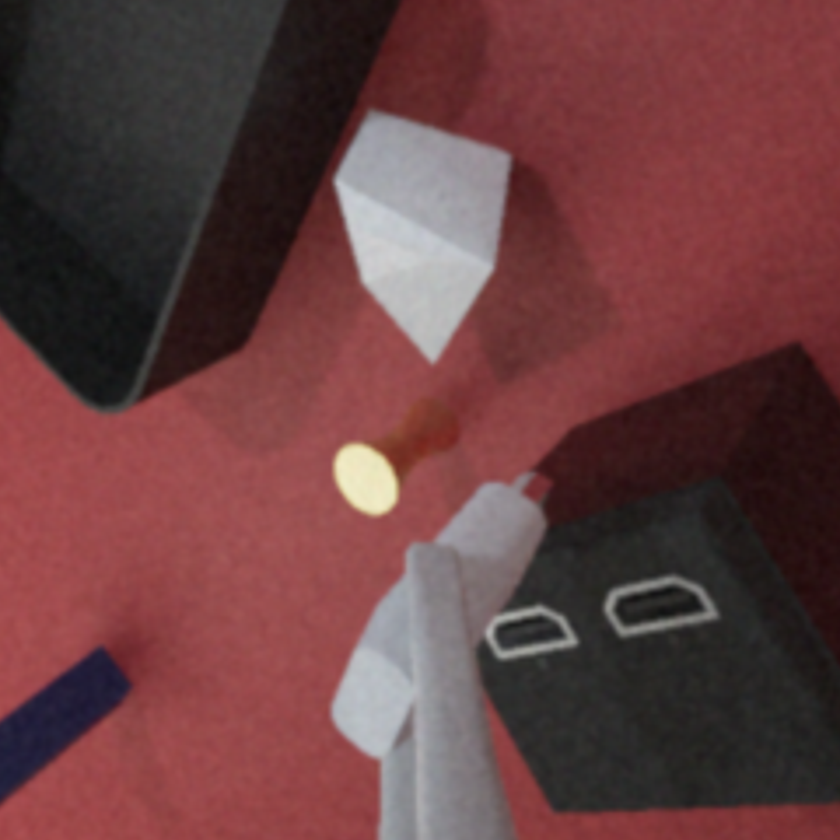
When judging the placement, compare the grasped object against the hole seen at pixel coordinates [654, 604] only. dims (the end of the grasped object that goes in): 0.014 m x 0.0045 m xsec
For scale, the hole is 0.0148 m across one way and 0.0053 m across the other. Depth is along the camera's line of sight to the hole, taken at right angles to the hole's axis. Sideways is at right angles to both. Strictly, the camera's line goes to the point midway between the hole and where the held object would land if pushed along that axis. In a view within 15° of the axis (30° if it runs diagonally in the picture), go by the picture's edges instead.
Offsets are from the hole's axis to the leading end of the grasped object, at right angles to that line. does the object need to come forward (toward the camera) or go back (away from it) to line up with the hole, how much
back, 9.5 mm
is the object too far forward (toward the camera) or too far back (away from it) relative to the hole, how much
too far forward, 9.5 mm
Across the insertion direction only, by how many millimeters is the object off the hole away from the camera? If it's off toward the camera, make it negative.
-9.5 mm
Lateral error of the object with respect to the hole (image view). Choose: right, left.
Left
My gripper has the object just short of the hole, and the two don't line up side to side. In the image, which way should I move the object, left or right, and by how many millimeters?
Right, 22.0 mm
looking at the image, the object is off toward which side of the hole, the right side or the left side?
the left side
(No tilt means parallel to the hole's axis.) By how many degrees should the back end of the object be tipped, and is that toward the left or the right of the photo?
2.5°, toward the left.
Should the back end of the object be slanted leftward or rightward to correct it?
It should be slanted leftward.
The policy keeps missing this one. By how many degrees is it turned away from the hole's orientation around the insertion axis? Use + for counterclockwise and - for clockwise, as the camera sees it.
34.3°
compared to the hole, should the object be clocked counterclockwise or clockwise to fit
clockwise
